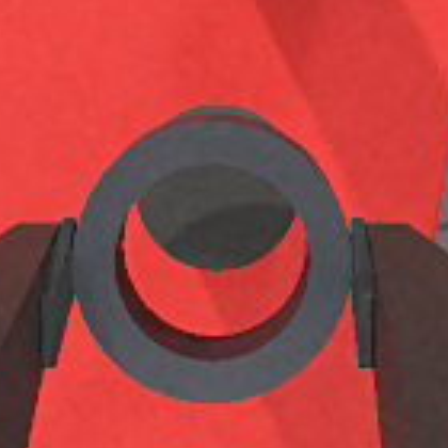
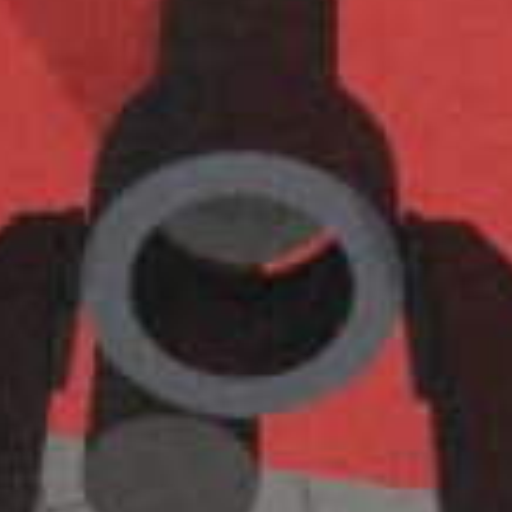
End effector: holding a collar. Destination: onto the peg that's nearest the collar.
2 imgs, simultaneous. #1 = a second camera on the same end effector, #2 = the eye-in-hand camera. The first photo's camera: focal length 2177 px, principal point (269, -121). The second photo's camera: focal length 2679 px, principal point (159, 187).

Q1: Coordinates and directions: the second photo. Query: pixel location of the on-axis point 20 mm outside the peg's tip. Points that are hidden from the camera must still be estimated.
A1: (238, 376)

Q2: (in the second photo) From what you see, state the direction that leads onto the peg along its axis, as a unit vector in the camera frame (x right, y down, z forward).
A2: [0.04, -0.59, 0.81]

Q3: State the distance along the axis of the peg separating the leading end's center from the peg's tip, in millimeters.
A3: 5.6 mm

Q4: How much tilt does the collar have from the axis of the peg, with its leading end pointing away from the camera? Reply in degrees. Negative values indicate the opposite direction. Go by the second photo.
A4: 3

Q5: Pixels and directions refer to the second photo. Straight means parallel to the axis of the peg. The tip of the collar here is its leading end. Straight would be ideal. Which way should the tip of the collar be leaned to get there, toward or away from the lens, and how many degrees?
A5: Toward the lens, 3°

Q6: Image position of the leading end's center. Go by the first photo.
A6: (214, 243)

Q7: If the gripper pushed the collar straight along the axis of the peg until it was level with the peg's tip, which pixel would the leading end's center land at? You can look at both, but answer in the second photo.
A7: (246, 137)

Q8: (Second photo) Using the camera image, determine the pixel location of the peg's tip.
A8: (243, 187)

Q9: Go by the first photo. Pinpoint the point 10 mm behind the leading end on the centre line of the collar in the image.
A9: (212, 259)

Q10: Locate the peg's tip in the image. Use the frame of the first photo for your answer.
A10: (217, 186)

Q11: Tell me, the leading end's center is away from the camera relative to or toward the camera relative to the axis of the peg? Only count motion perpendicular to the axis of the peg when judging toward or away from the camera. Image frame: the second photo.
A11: toward

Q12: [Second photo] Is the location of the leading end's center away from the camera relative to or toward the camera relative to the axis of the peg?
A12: toward

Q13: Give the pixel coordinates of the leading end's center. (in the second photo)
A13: (245, 186)

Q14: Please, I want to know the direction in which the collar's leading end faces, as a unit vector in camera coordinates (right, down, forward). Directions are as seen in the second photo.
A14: [0.05, -0.55, 0.84]

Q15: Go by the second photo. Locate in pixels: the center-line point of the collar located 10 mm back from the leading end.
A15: (241, 273)

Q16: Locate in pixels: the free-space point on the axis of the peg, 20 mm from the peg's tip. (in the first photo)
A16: (212, 195)

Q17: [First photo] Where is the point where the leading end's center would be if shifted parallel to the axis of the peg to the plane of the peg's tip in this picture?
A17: (216, 239)
